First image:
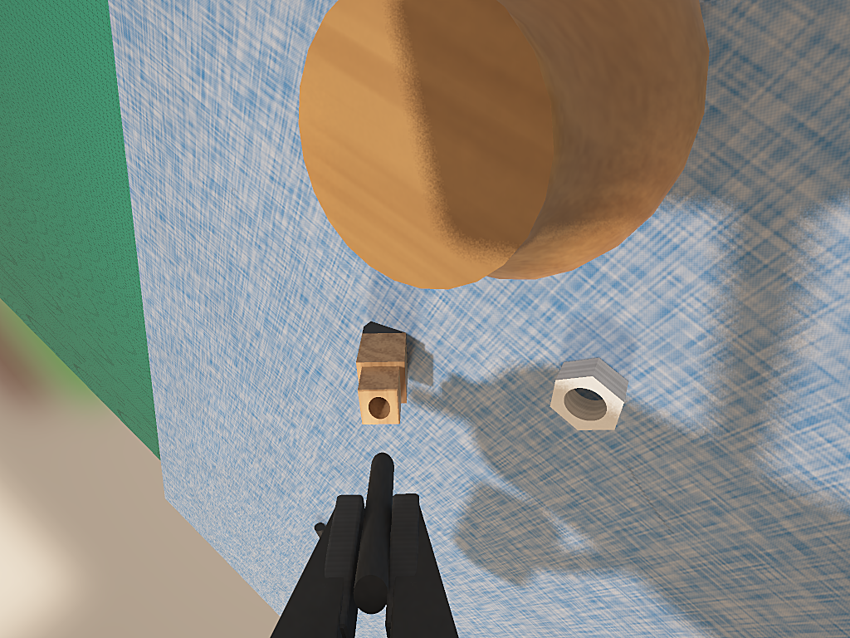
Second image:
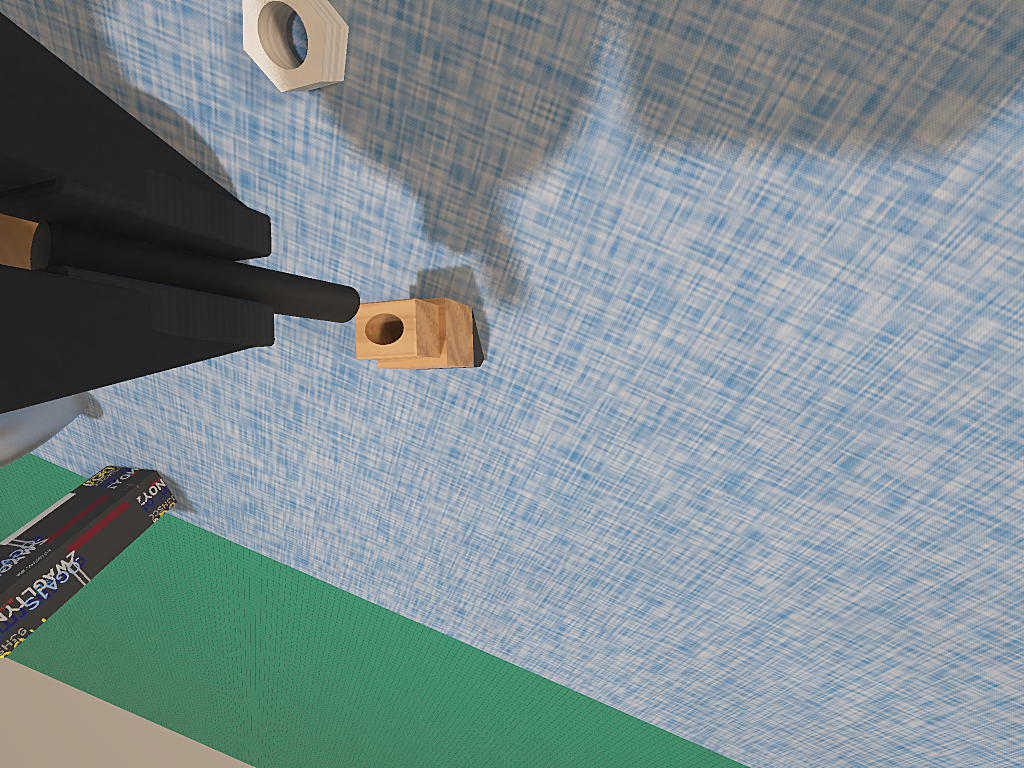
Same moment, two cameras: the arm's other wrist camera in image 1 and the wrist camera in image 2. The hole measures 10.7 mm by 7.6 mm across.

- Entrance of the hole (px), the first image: (379, 408)
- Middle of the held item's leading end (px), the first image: (382, 466)
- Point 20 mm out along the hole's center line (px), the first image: (373, 455)
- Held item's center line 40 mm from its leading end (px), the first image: (372, 583)
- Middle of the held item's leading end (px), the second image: (343, 304)
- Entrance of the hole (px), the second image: (384, 329)
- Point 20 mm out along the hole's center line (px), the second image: (328, 319)
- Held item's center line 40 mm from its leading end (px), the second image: (69, 256)
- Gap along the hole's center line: 20.9 mm
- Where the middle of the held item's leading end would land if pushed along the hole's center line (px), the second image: (399, 317)
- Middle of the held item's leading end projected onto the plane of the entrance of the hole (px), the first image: (387, 416)
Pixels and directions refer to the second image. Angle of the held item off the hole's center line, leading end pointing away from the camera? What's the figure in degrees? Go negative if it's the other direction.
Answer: -17.8
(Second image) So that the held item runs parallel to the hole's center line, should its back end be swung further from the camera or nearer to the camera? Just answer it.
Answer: Nearer
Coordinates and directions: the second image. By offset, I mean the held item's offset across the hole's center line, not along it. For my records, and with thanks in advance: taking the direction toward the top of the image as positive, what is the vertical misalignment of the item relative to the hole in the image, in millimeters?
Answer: +3.4 mm
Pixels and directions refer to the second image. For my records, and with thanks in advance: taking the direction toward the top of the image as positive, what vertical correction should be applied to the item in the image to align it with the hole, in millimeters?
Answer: -3.4 mm
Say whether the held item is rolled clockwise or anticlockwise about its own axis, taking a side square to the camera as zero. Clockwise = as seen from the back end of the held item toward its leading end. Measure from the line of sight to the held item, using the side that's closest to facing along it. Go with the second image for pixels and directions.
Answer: Anticlockwise
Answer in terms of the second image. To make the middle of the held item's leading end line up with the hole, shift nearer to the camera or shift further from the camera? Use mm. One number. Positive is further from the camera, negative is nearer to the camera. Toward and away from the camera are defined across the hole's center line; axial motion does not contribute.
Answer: +3.6
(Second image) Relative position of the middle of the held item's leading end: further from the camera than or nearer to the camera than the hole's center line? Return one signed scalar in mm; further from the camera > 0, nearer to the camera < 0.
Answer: -3.6
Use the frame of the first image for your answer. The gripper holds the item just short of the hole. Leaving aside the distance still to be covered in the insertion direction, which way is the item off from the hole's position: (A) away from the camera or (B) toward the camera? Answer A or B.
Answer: A
